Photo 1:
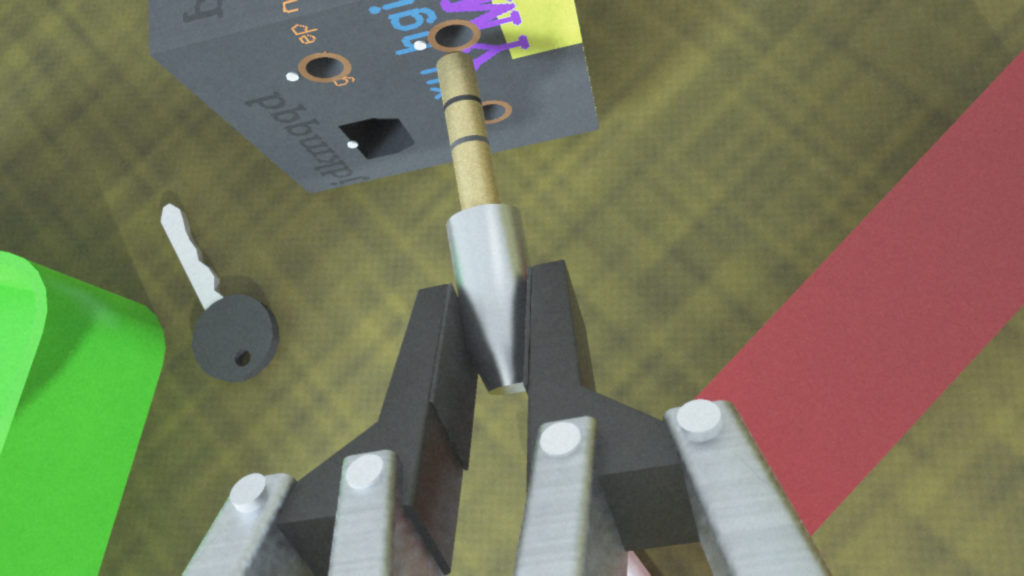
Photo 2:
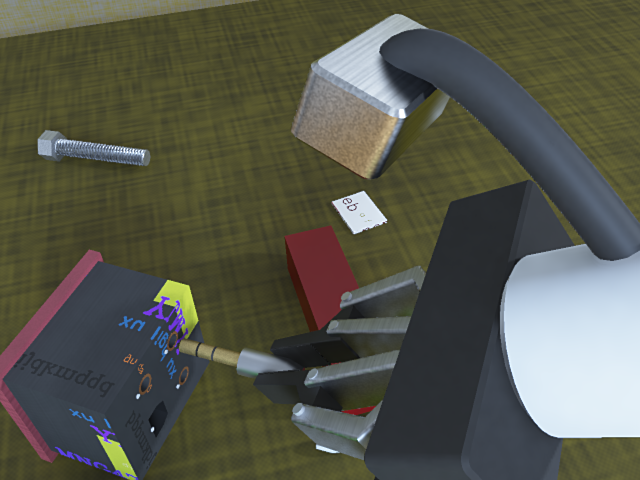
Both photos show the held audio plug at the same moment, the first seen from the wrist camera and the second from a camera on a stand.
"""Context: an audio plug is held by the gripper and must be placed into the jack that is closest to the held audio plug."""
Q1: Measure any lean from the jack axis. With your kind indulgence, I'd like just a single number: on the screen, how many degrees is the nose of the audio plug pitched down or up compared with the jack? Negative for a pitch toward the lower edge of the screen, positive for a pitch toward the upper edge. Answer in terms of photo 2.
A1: -2°
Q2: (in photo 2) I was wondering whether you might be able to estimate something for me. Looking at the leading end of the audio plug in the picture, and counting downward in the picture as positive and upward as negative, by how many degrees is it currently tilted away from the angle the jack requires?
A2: +2°
